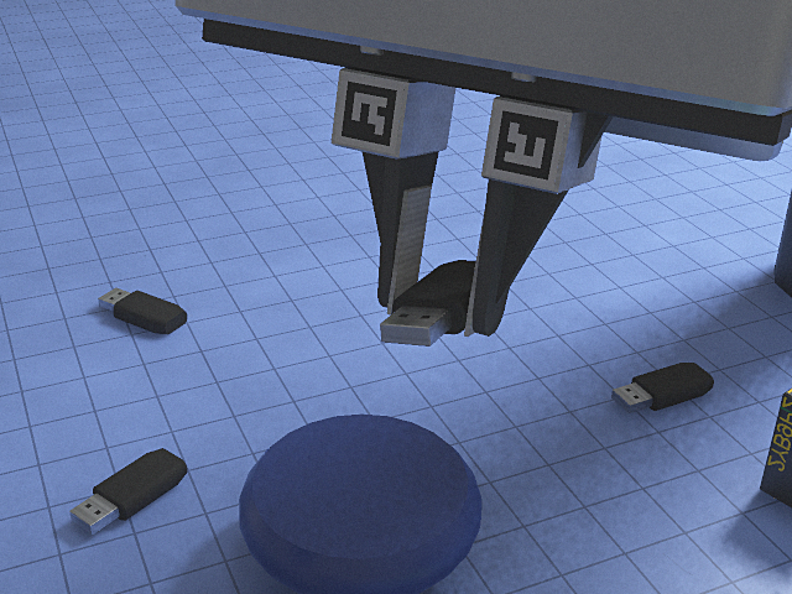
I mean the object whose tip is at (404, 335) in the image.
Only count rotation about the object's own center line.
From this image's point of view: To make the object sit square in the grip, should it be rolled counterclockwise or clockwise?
clockwise
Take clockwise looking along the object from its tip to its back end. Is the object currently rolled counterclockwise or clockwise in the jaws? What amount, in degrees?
counterclockwise, 11 degrees
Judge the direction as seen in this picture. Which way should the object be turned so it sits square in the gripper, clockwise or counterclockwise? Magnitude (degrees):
clockwise, 11 degrees
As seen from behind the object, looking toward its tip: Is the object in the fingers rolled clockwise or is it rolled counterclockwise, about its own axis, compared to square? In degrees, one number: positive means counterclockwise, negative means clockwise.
-11
